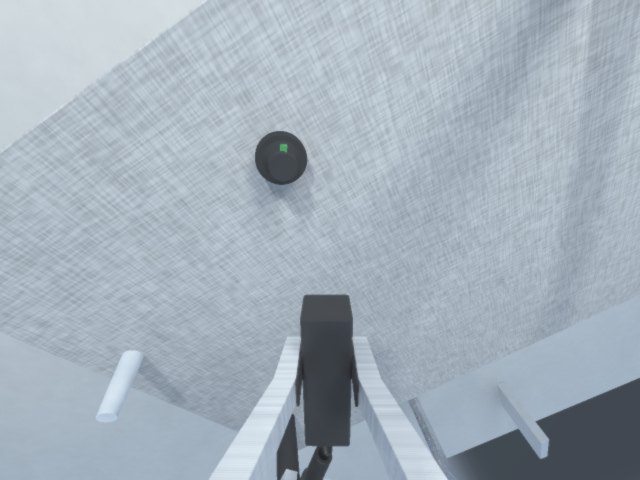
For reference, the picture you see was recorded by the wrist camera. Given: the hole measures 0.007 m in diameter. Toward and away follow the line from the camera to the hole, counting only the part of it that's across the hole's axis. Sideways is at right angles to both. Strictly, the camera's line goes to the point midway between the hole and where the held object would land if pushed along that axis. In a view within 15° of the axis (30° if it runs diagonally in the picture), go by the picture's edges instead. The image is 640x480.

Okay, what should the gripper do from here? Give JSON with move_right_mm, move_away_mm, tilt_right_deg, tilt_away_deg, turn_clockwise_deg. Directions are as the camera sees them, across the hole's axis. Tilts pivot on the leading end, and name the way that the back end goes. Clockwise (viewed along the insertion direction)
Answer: {"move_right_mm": -1.1, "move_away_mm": -0.4, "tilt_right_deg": 17, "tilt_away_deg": 8, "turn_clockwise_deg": 0}
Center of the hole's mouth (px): (323, 453)
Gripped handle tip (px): (327, 450)
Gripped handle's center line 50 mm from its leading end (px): (327, 381)
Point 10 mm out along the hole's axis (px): (329, 442)
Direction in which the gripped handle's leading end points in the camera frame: [0.01, 0.95, 0.30]
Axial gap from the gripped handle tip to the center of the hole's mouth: 4 mm
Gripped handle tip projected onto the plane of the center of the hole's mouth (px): (325, 454)
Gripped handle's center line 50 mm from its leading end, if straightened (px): (357, 385)
